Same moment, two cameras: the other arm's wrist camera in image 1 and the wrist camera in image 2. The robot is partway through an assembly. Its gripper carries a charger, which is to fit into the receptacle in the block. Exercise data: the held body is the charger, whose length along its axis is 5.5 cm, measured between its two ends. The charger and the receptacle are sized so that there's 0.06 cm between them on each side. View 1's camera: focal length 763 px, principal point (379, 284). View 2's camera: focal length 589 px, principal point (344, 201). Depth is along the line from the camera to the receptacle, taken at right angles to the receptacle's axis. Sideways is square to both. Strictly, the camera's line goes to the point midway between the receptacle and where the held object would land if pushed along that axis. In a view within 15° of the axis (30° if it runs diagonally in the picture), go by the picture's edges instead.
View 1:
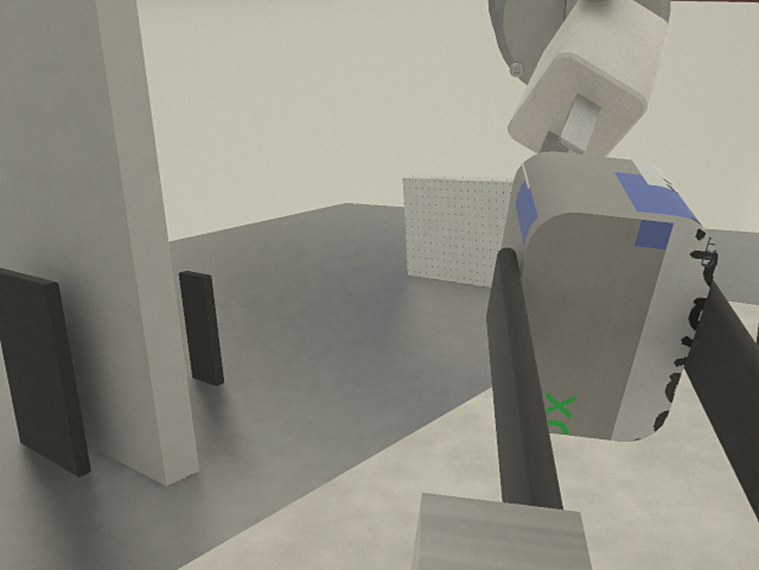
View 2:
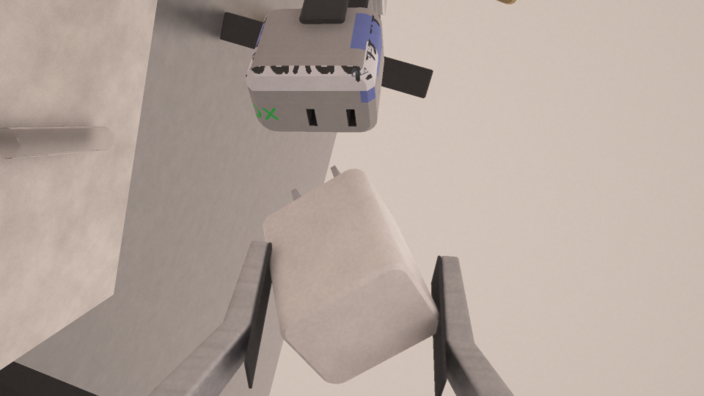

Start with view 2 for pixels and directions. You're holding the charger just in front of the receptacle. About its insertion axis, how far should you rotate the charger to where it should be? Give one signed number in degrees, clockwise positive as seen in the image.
+22°
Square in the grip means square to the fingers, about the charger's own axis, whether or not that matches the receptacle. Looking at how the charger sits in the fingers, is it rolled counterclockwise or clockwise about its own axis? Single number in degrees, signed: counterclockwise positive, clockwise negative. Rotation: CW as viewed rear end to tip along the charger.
31
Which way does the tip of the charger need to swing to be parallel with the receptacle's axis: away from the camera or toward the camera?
Toward
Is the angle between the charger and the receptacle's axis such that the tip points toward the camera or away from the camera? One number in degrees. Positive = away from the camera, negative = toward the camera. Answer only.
22
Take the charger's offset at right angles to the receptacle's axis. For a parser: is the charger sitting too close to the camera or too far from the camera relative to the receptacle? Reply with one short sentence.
It is too close to the camera.
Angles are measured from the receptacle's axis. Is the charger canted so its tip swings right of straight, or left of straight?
Left
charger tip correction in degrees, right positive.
15
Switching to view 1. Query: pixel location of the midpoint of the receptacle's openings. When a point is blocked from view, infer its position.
(551, 222)
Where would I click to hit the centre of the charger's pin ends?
(555, 166)
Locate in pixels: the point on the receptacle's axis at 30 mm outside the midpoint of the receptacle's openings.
(535, 169)
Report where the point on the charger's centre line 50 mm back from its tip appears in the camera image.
(599, 53)
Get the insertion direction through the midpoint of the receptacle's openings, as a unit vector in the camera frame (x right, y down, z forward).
[-0.08, 0.46, -0.88]
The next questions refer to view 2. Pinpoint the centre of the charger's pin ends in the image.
(318, 185)
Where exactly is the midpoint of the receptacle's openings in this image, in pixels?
(331, 117)
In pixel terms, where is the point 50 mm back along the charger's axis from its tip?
(359, 311)
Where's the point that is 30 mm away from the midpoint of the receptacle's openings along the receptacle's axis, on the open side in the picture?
(317, 192)
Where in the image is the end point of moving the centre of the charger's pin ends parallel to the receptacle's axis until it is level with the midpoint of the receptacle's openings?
(332, 107)
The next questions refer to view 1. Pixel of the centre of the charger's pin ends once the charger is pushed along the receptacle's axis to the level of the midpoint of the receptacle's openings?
(575, 220)
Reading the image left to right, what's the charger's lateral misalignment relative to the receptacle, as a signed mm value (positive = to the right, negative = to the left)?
+4.3 mm
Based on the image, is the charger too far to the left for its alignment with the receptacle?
No
